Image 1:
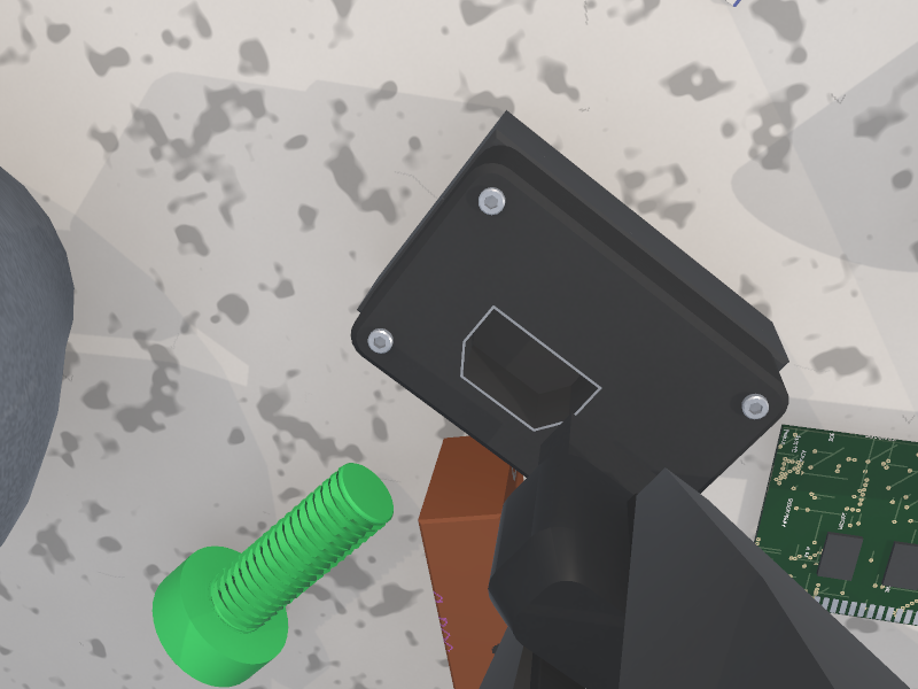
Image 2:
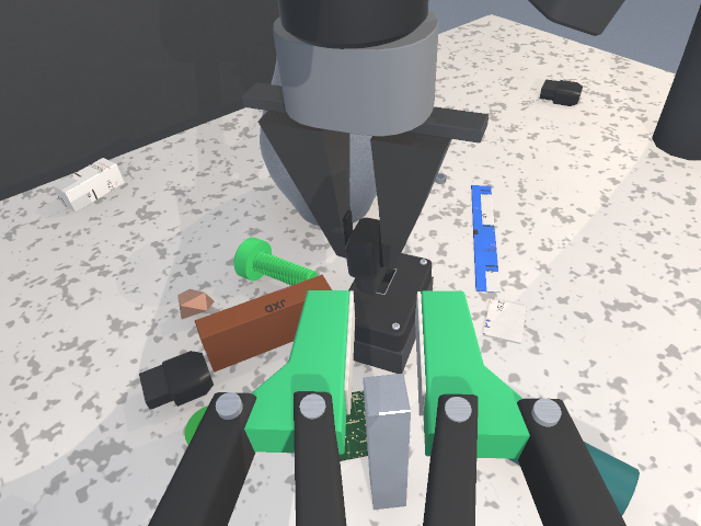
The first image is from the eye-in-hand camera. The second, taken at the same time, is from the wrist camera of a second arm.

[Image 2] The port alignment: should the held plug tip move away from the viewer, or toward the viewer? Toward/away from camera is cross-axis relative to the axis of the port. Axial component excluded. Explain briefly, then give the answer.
Image 2: tip at (370, 279), port at (380, 279)
Image 1: tip at (600, 478), port at (522, 375)
Let g be the gap along the axis, d the offset away from image 2's camera, and s the offset to the right in image 2
s ≈ -5.7 mm
In image 2 it looks -0.3 mm out along the axis: 0.7 g + 0.72 d + 0.01 s = -0.3
In image 1 it looks 15.2 mm across the axis (right is positive): -0.99 d + 0.14 s = 15.2
Solving: g = 16.3 mm, d = -16.2 mm
So: Away
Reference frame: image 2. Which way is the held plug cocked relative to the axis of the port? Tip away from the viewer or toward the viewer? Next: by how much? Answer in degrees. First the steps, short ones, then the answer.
Tip at (370, 279)
30 mm back along its center line: (366, 241)
If it were straight, that would be at (369, 241)
The difference has a component of 0.2 px toward the viewer
At about 1.22 px/mm, that's 0.2 / 1.22 = 0.2 mm
Its rear end leans asin(0.2 / 30) = 0° that way
So: 0 degrees
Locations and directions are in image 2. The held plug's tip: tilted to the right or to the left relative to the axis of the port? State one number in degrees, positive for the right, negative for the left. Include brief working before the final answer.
Tip at (370, 279)
30 mm back along its center line: (366, 241)
If it were straight, that would be at (369, 241)
The difference has a component of 2.7 px to the left
At about 1.84 px/mm, that's 2.7 / 1.84 = 1.5 mm
Its rear end leans asin(1.5 / 30) = 3° that way, so its tip points to the right
So: +3
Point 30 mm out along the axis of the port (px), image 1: (506, 461)
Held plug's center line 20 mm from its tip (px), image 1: (598, 556)
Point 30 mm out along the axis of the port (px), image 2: (379, 243)
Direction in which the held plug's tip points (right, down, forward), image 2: [0.10, 0.71, 0.70]
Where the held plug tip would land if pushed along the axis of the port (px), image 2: (371, 298)
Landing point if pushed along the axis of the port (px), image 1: (600, 432)
